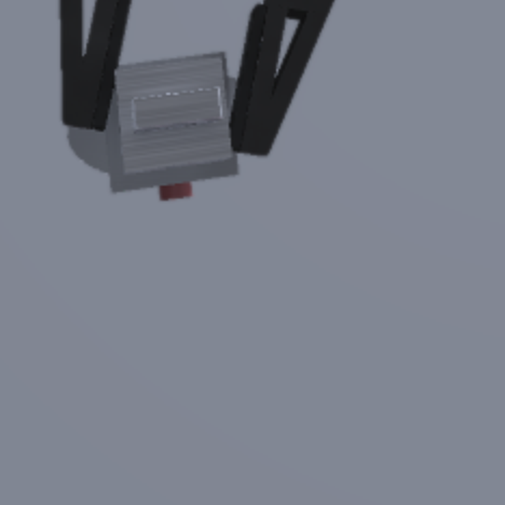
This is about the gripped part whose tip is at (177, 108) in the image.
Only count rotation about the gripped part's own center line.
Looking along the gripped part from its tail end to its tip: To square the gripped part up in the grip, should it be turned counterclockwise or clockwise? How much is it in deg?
counterclockwise, 17 deg
